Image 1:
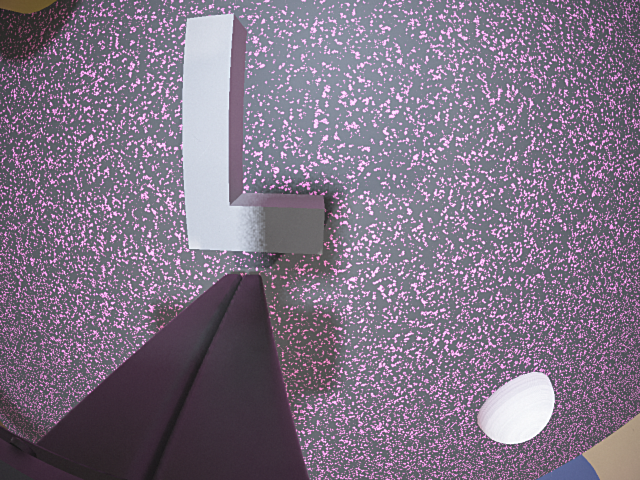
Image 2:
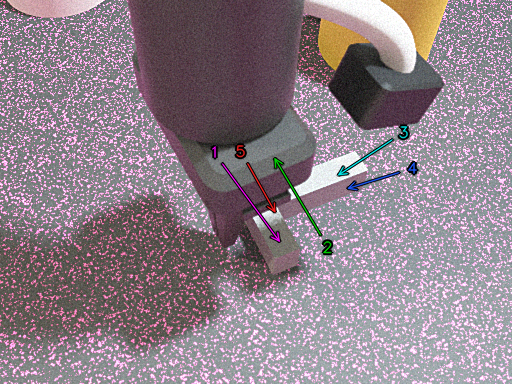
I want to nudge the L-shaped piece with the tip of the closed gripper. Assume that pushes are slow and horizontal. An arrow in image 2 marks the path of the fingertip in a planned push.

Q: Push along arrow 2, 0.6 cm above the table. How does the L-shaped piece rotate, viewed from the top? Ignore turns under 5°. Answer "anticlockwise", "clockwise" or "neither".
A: anticlockwise
